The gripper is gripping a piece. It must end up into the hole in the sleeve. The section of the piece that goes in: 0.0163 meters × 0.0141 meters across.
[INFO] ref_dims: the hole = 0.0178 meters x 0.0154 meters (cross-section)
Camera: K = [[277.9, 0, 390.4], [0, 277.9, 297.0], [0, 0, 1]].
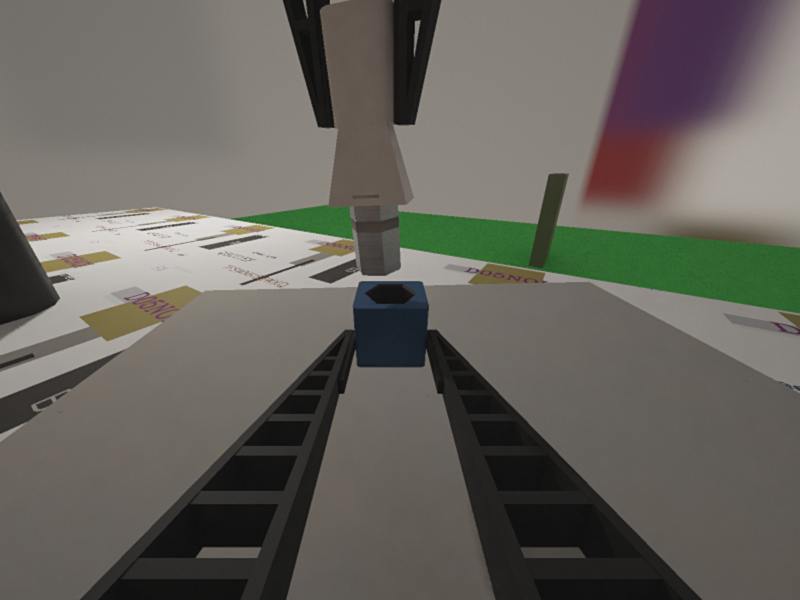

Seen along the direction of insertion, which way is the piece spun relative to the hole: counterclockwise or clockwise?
It's spun clockwise.
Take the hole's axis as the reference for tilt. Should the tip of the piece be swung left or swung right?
It should be swung left.
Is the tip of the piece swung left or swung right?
It's swung right.
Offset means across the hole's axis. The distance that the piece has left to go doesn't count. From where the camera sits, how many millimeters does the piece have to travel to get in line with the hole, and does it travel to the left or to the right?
4 mm, to the right
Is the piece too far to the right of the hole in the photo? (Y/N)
N
